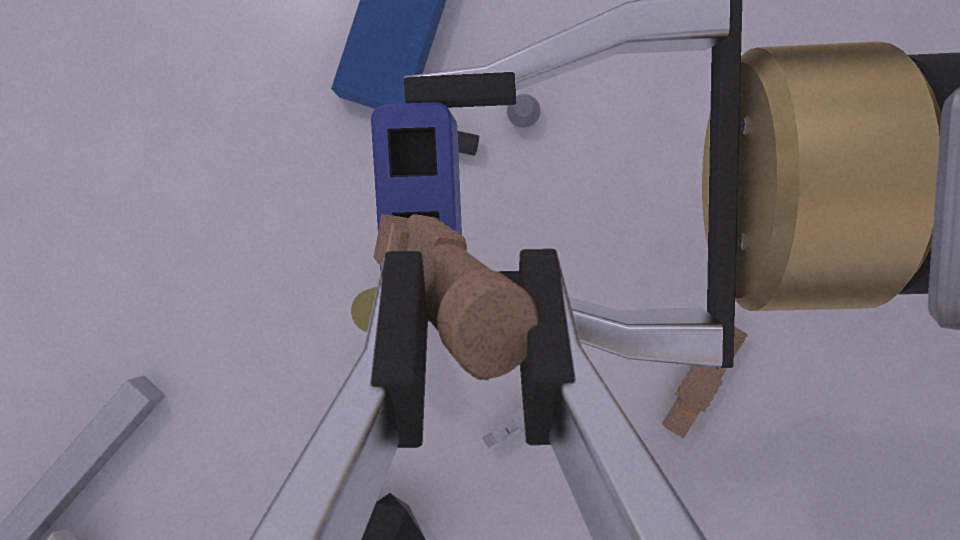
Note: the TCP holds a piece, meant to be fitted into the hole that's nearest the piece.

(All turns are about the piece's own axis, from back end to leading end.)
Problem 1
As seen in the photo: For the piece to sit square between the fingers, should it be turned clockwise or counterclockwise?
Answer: Counterclockwise
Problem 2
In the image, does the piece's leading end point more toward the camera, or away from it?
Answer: Away
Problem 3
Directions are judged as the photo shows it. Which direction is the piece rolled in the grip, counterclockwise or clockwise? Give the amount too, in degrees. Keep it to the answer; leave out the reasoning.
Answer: 14° clockwise
